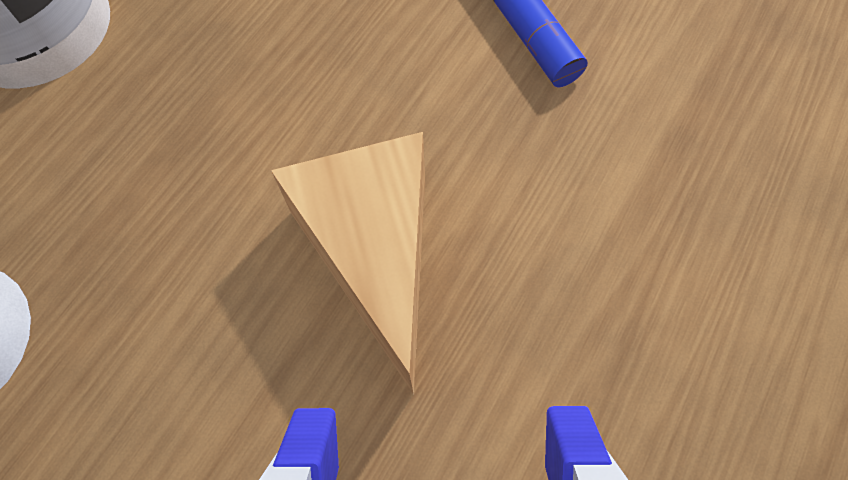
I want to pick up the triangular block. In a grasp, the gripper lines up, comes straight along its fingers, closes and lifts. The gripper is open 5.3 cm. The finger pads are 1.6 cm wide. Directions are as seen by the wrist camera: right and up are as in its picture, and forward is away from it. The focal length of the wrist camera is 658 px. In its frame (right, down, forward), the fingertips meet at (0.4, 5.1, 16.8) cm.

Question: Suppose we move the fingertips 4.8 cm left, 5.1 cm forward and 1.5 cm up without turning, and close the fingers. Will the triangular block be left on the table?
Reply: Yes

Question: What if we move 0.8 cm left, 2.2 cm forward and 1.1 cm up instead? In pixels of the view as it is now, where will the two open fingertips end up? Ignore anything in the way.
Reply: (320, 377) and (503, 375)

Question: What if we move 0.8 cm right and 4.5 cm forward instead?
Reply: (380, 397) and (544, 396)

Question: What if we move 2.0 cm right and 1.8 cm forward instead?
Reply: (416, 420) and (604, 418)
